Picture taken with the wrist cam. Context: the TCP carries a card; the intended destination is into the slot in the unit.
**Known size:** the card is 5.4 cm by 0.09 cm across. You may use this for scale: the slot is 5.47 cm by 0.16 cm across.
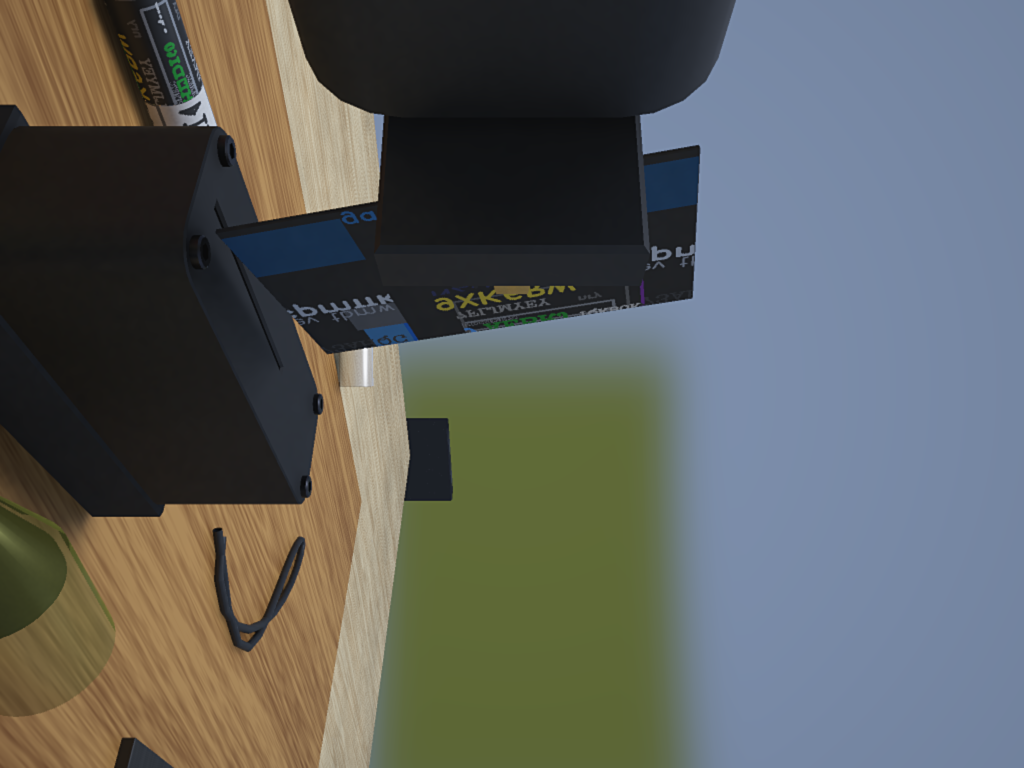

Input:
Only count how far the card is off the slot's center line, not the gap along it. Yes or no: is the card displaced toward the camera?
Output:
Yes
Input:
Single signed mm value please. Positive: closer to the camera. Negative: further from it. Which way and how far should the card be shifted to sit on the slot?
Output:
-4.9
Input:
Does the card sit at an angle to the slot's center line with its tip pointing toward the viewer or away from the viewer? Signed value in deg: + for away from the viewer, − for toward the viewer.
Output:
6
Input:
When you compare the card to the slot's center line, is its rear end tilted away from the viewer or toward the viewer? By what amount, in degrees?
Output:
toward, 6°
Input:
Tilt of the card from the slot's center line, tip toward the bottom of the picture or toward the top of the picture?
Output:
down
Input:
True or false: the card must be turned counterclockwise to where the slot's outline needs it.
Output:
False
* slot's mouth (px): (253, 298)
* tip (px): (278, 300)
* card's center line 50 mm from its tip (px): (514, 262)
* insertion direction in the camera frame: [-1.00, 0.00, 0.00]
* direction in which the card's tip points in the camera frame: [-0.98, 0.14, 0.13]
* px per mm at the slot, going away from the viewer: 1.4
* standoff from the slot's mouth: 6.7 mm
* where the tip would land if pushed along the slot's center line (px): (246, 300)
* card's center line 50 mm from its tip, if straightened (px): (519, 300)
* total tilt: 11°
